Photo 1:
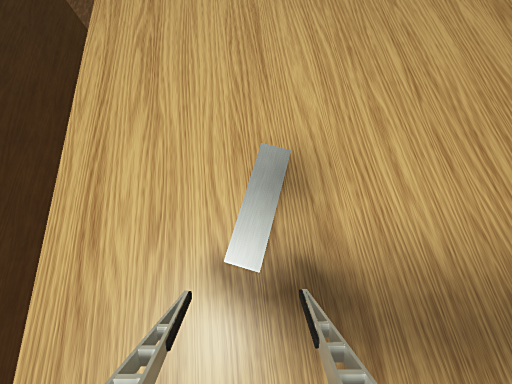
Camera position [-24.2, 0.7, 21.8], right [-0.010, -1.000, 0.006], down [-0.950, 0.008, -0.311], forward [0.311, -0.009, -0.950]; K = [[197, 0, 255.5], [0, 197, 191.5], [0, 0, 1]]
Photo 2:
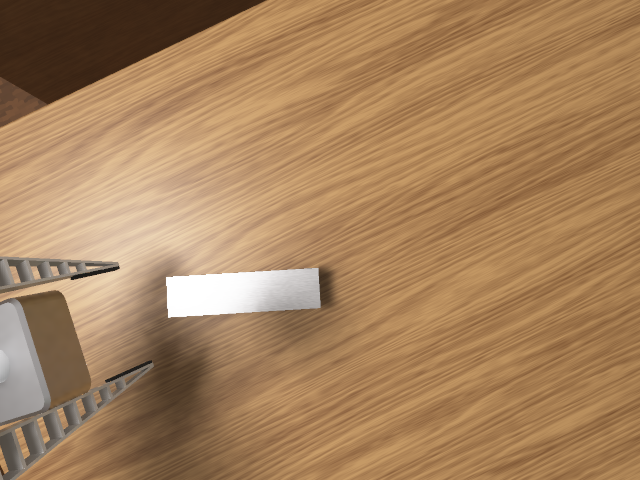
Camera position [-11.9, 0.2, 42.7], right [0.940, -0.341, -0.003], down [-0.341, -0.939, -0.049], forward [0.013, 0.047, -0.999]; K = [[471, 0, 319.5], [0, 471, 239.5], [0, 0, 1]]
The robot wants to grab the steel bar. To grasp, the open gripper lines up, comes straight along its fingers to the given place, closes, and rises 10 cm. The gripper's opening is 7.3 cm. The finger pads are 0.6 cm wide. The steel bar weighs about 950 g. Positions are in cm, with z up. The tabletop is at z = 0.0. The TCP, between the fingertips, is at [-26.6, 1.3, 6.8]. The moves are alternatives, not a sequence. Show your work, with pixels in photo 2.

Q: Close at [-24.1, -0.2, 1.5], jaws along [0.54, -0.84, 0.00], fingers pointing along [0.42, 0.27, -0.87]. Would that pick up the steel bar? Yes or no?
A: Open fingertips: [157, 289] and [223, 340]
Their height above the table: 1.5 cm
Way in: clear.
The fingers overlap it by 1.6 cm from their tips.
They meet a corner or a slope.
That's too steep for friction to hold.
Answer: No

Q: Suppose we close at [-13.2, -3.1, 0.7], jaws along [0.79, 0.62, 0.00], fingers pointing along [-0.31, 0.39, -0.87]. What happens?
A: Open fingertips: [297, 337] and [341, 267]
Their height above the table: 0.7 cm
Way in: clear.
The fingers overlap it by 0.9 cm from their tips.
They meet a corner or a slope.
That's too steep for friction to hold.
Answer: It slips out as the fingers close.
